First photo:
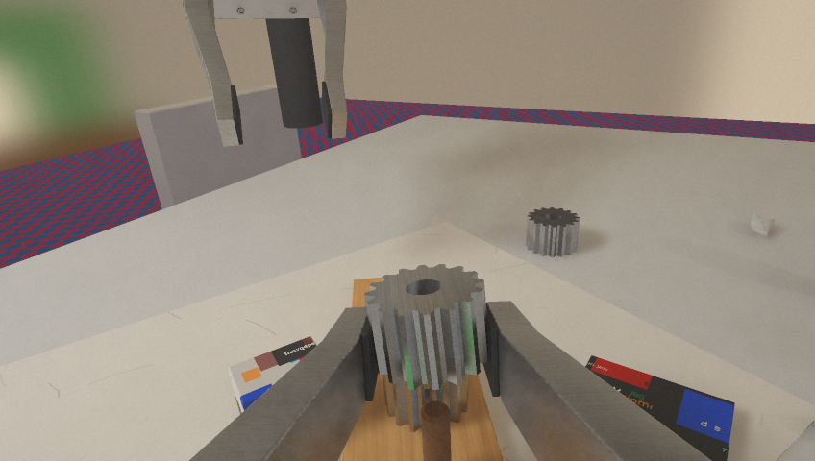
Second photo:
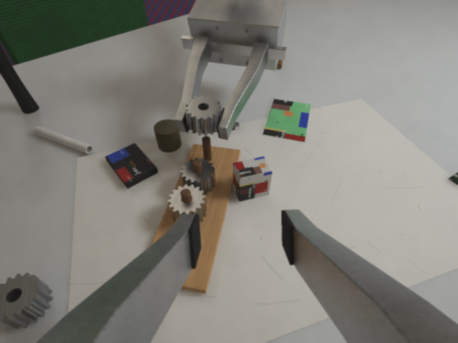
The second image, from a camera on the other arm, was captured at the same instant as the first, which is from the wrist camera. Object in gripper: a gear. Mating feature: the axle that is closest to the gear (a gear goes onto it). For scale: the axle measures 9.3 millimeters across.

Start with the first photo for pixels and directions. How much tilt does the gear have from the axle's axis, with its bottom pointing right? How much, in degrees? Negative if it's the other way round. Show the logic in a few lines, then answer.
Bottom at (432, 354)
20 mm back along its center line: (424, 294)
If it were straight, that would be at (429, 297)
The difference has a component of 4.8 px left
At about 3.52 px/mm, that's 4.8 / 3.52 = 1.4 mm
Its top leans asin(1.4 / 20) = 4° that way, so its bottom points right
=> 4
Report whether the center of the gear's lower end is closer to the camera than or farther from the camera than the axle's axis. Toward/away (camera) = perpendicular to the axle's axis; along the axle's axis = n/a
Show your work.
The first photo: bottom at (432, 354), axle at (435, 409)
The second photo: bottom at (204, 123), axle at (206, 138)
Let g be the gap along the axis, d the offset away from the first photo's camera, and s the offset to the right in the first photo
s ≈ -0.1 mm
In the first photo it looks 15.3 mm out along the axis: 0.71 g + 0.7 d = 15.3
In the second photo it looks 14.9 mm out along the axis: 0.76 g - 0.6 d + 0.25 s = 14.9
Solving: g = 20.5 mm, d = 1.1 mm
=> Farther
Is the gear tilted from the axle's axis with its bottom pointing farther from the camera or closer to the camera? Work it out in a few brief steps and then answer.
If it were straight, the gear would be seen about 51° from end-on
It's seen about 58° from end-on
Its top leans 58 - 51 = 7° farther from the camera, so its bottom points closer to the camera
=> Closer
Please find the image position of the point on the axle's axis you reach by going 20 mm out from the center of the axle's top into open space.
(432, 358)
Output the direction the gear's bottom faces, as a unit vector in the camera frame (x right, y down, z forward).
[0.12, 0.94, 0.31]
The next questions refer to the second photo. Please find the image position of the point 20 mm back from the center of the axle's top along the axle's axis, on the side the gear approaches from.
(204, 123)
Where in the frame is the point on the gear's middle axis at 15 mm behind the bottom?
(203, 112)
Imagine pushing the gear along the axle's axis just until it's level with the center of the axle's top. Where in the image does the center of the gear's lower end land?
(205, 138)
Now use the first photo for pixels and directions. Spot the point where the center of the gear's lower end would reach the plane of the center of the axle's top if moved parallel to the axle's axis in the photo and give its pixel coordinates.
(434, 406)
